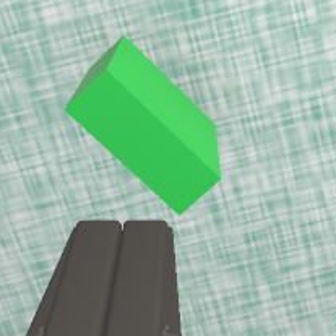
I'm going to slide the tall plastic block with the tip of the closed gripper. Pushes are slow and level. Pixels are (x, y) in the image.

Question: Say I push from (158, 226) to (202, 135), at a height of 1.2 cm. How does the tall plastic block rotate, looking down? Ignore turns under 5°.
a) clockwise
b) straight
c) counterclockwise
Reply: c
